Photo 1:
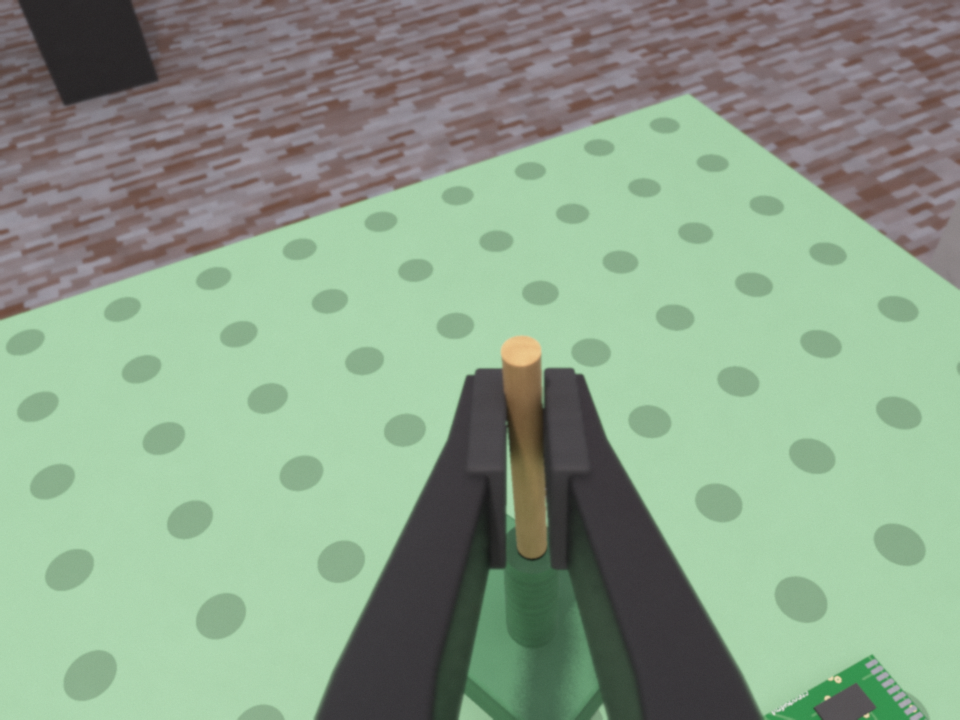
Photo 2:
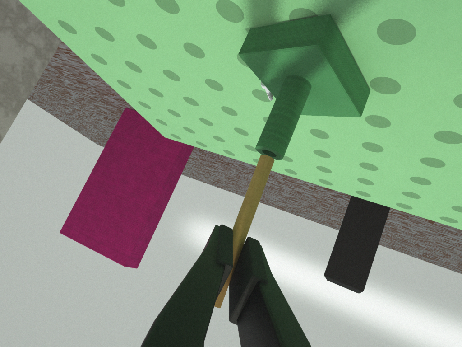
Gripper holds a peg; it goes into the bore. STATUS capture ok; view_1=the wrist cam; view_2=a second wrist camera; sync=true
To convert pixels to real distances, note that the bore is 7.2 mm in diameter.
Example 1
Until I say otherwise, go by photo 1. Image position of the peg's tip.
[531, 544]
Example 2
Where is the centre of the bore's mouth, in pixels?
[531, 547]
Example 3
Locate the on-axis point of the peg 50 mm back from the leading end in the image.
[524, 414]
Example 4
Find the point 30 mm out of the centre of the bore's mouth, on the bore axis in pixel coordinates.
[531, 471]
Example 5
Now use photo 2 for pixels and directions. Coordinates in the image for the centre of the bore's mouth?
[269, 153]
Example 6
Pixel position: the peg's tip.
[267, 158]
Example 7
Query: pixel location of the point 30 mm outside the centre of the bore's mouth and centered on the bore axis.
[244, 212]
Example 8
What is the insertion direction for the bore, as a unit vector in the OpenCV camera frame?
[0.39, -0.90, 0.21]
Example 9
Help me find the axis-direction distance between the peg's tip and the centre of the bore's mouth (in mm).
2.8 mm
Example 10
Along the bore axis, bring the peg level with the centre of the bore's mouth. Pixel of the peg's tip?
[269, 152]
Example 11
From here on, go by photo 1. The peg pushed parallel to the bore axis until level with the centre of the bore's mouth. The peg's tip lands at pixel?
[531, 551]
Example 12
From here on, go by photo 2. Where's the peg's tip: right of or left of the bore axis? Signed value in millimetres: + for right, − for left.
0.1
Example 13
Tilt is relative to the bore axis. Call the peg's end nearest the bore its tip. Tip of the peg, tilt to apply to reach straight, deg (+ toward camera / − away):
2.5°
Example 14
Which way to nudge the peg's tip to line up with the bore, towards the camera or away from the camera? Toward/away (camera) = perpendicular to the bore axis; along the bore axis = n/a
away
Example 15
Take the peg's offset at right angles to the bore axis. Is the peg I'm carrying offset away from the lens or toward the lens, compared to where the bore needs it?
It's offset toward the lens.
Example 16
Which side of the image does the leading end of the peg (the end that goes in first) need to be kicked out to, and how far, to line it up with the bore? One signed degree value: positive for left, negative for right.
-1.9°
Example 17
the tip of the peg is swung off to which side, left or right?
left
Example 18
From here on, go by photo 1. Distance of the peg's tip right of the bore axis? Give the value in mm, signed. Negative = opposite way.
0.0
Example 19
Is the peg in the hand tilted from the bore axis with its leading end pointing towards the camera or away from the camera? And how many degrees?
away, 2.8°
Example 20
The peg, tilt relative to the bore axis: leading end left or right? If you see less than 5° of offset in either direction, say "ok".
ok
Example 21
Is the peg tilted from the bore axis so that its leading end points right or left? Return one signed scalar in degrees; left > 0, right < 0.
-1.4
